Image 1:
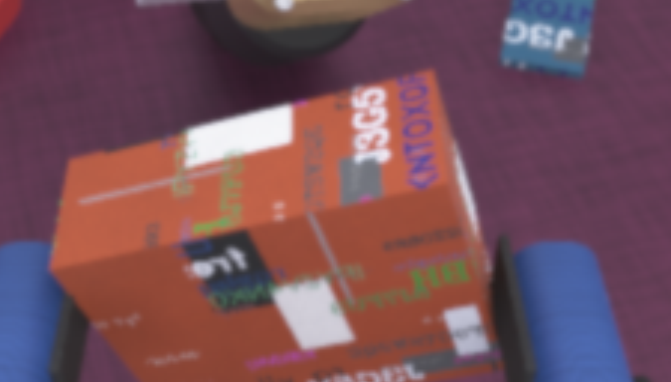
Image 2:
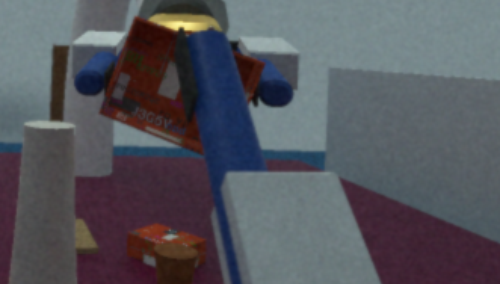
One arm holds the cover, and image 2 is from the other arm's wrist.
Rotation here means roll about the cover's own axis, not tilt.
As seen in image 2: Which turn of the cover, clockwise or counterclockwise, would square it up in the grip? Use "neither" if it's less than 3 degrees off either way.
counterclockwise

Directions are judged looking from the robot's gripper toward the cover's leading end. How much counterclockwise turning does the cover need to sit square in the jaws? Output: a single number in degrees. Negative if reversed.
-18

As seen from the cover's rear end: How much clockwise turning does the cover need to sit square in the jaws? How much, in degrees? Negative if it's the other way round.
18

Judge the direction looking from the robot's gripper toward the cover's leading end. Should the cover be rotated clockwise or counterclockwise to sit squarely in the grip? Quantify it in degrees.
clockwise, 18 degrees
